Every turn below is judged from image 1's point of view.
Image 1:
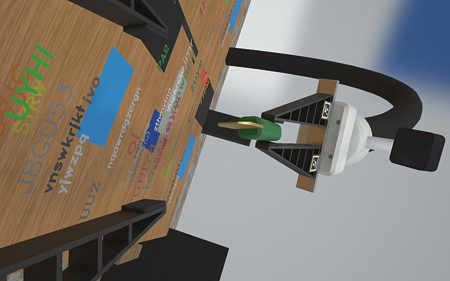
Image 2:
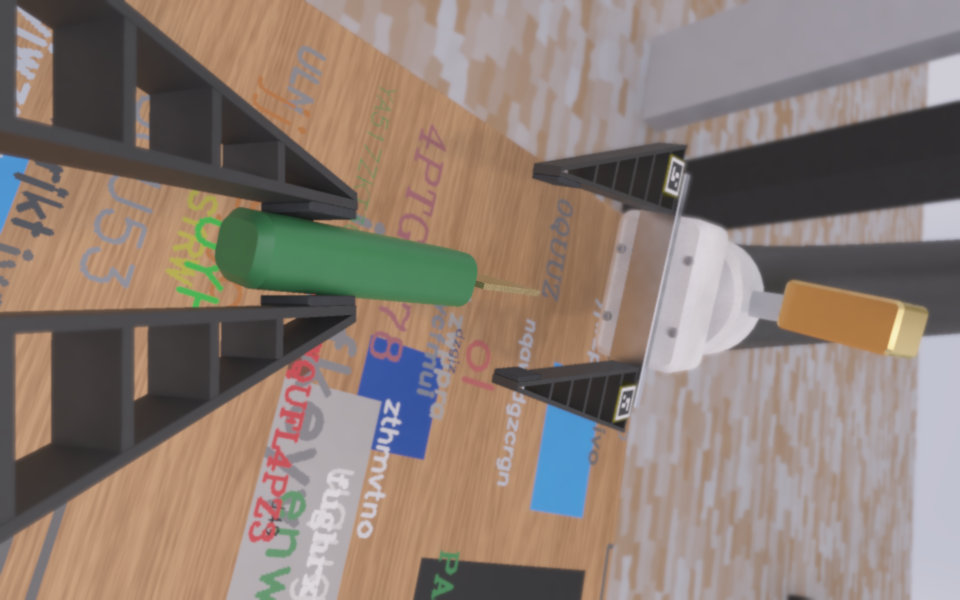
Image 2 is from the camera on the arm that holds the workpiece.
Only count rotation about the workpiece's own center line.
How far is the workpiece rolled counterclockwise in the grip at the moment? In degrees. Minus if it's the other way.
13.3
